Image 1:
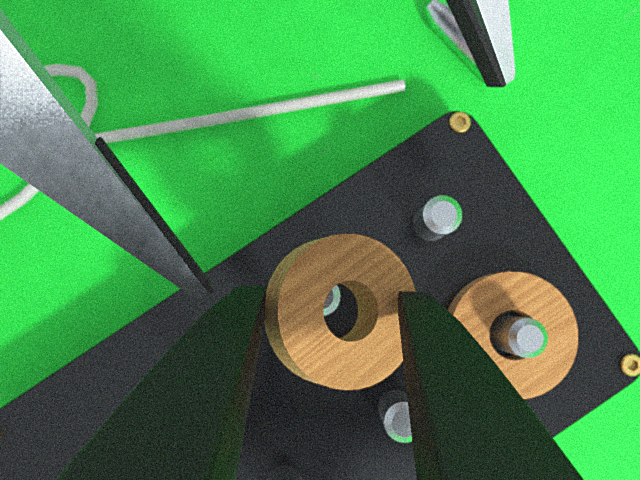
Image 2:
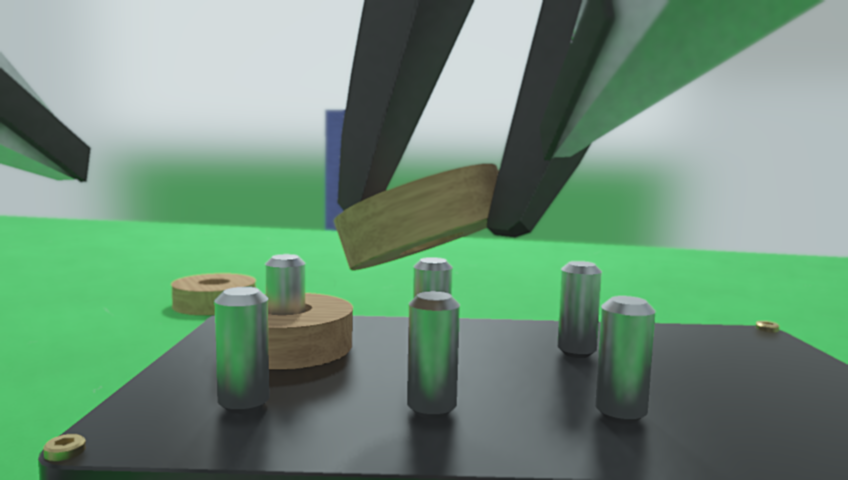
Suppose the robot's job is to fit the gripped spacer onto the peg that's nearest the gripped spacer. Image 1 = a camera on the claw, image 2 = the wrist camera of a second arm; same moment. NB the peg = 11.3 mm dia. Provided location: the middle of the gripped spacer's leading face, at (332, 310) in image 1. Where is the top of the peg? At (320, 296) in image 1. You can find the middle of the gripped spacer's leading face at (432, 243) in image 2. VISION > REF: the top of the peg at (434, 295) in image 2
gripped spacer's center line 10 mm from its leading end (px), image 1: (348, 310)
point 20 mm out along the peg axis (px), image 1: (319, 296)
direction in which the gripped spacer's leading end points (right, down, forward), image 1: [-0.39, 0.10, 0.92]
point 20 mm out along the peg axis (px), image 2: (436, 204)
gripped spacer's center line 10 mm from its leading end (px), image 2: (417, 201)
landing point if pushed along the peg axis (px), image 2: (431, 290)
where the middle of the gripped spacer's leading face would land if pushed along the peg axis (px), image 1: (332, 309)
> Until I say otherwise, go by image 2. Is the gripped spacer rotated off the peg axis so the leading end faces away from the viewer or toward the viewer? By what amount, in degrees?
12.9 degrees toward
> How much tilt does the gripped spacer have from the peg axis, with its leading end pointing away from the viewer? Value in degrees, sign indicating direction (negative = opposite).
-12.9
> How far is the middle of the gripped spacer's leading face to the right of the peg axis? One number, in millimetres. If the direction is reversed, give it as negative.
-1
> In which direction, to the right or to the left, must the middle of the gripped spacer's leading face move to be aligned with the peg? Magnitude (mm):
1 mm right
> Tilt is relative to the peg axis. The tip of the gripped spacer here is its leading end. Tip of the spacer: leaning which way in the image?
Right
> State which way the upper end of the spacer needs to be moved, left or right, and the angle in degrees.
Right, 20.3 degrees
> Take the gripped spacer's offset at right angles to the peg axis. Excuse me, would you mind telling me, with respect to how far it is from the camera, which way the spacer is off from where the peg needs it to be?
Too far from the camera
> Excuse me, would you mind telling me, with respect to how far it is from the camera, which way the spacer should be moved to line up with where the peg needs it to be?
Nearer the camera
